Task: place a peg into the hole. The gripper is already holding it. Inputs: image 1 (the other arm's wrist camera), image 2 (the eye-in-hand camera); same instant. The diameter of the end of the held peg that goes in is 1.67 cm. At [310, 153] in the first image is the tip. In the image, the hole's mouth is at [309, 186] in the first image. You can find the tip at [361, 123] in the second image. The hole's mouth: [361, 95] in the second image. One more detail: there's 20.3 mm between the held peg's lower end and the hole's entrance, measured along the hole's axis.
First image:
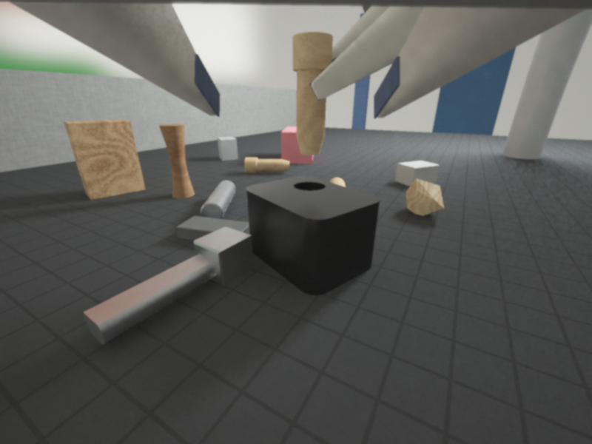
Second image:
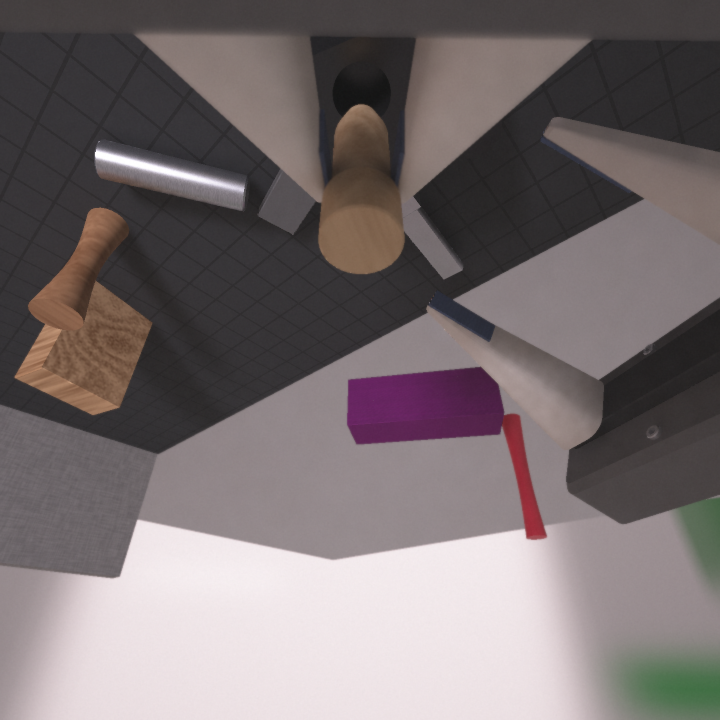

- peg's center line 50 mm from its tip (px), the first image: [312, 58]
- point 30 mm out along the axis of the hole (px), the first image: [310, 136]
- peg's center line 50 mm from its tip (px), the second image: [361, 217]
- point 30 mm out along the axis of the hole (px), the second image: [361, 138]
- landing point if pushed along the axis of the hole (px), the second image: [361, 95]
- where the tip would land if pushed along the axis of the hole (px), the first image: [309, 186]
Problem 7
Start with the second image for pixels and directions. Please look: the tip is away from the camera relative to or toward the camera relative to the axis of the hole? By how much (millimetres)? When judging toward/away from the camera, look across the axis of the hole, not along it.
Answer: 0.0 mm
